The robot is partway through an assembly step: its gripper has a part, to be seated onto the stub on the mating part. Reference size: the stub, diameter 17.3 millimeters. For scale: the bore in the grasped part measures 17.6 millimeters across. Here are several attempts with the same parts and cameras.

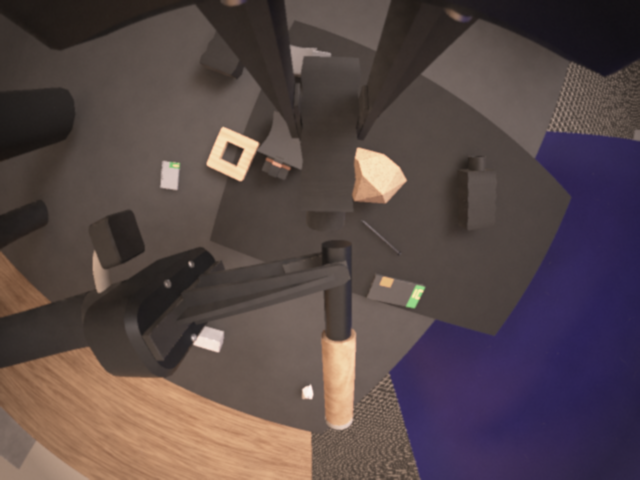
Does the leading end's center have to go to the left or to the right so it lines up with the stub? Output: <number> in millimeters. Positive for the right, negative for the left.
6.0

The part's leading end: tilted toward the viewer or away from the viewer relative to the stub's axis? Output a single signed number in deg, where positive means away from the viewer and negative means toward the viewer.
13

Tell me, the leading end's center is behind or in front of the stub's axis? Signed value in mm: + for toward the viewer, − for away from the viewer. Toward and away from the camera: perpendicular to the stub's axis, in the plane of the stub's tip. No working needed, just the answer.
-4.5

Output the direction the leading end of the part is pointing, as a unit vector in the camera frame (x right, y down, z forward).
[-0.02, 0.88, 0.48]

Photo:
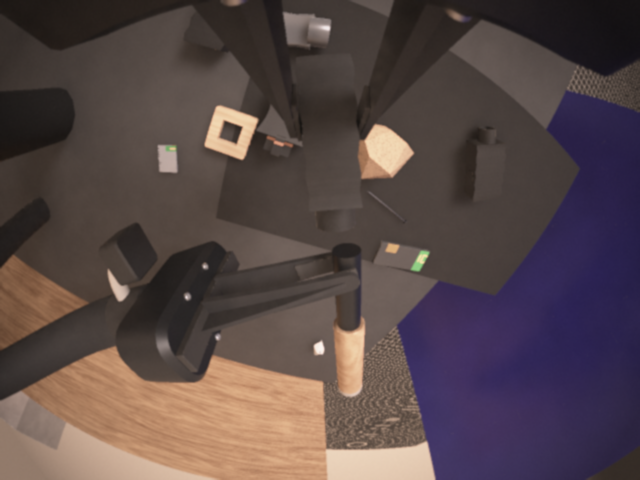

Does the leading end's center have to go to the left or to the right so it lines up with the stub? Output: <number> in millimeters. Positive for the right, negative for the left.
5.3

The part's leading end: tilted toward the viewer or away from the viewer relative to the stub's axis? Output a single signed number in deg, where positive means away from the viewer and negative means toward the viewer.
-4

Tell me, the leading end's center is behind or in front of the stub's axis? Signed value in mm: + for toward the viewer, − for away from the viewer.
-1.9

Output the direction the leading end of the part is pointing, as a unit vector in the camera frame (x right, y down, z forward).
[0.08, 0.90, 0.42]

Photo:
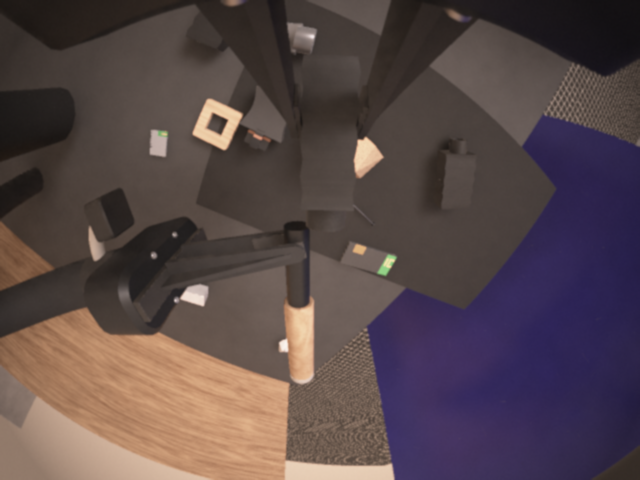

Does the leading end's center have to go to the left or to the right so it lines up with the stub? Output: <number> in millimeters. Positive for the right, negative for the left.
-17.2

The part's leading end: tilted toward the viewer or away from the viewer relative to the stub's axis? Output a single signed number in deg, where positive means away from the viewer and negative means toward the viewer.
0

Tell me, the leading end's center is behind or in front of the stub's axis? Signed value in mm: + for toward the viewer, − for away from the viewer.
18.8

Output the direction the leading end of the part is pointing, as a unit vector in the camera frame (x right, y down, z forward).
[-0.02, 0.90, 0.44]

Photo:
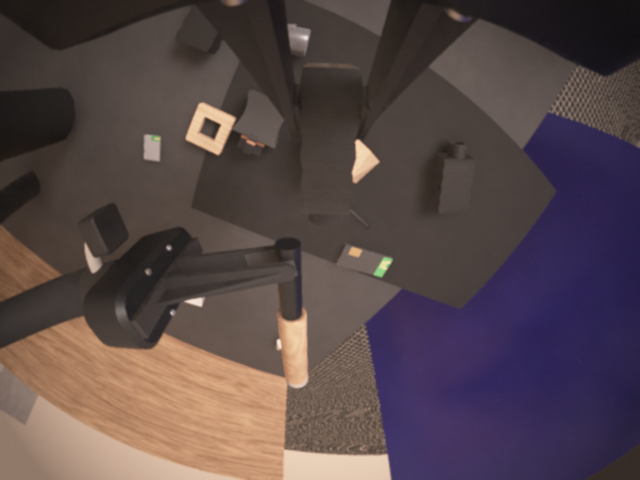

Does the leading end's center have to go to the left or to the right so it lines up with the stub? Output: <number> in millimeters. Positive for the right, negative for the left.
-23.1

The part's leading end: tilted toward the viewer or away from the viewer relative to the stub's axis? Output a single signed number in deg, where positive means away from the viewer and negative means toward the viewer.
12

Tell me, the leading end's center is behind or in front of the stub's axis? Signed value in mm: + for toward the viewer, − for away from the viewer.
0.0

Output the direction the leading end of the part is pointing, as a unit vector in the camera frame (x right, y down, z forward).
[-0.02, 0.76, 0.65]

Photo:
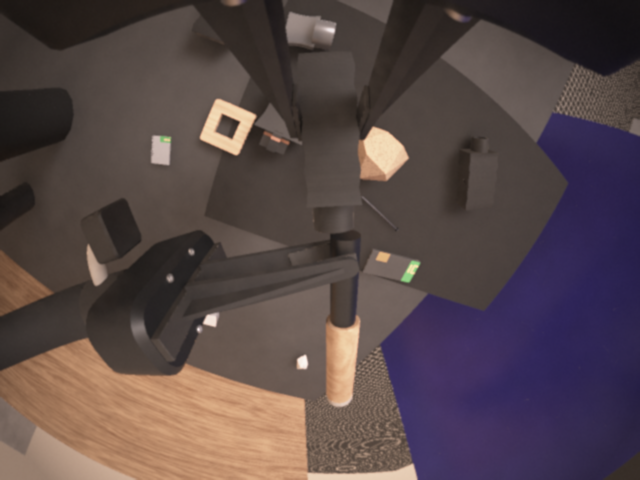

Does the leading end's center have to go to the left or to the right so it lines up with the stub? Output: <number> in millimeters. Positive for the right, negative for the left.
6.4

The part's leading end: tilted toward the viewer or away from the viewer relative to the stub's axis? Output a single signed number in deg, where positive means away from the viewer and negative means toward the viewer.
-4

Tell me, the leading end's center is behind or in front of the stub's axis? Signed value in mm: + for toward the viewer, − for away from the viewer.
0.9

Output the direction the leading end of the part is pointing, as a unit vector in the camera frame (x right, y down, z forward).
[0.06, 0.94, 0.33]

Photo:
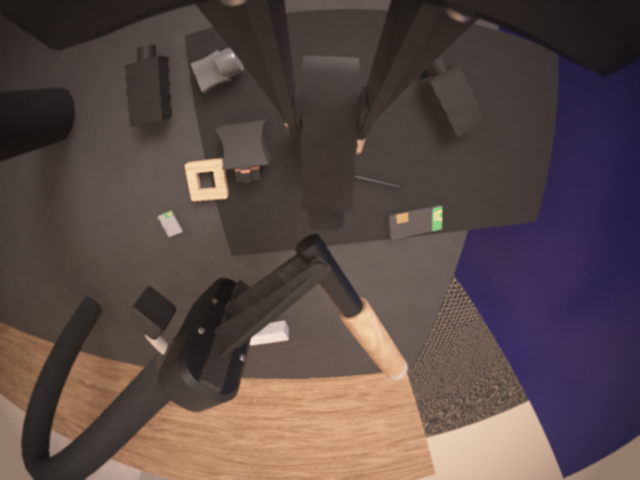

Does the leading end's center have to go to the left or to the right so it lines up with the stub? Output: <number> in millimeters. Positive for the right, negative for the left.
-15.2

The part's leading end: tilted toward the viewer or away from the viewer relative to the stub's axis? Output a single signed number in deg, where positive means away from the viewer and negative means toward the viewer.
9

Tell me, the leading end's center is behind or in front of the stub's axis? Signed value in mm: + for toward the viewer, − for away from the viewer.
4.9

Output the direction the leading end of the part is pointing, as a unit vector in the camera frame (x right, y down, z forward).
[-0.02, 0.88, 0.48]

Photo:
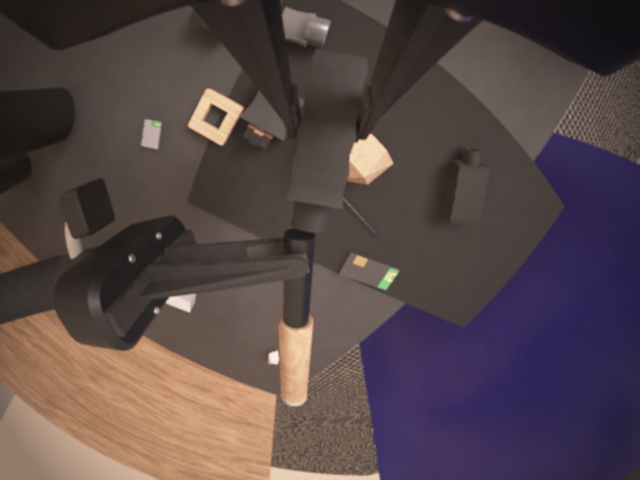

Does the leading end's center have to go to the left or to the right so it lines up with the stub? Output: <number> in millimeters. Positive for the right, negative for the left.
-5.3

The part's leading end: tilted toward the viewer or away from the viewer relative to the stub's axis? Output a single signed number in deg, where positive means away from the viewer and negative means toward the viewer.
-6

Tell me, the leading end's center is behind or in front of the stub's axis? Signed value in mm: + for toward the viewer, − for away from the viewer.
-0.1

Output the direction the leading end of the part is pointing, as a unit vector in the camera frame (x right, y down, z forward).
[-0.17, 0.94, 0.31]

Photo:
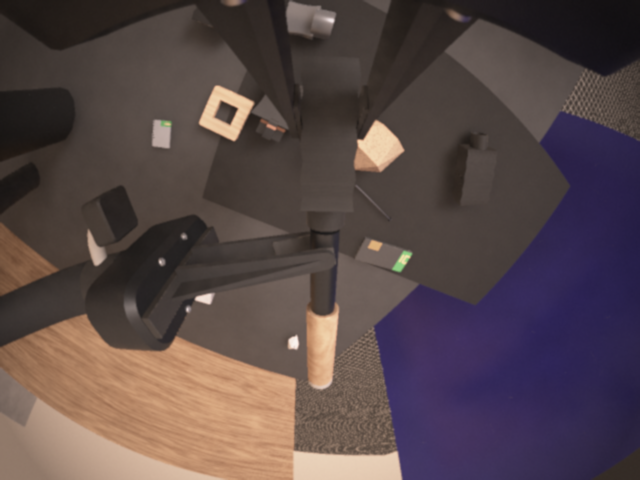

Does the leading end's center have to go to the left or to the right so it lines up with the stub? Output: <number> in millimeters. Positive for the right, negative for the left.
0.0

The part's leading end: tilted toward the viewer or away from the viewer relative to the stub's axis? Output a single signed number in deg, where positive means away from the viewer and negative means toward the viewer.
0

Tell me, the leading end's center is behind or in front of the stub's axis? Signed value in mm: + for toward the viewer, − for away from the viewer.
0.0

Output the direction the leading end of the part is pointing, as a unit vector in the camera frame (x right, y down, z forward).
[-0.02, 0.88, 0.48]
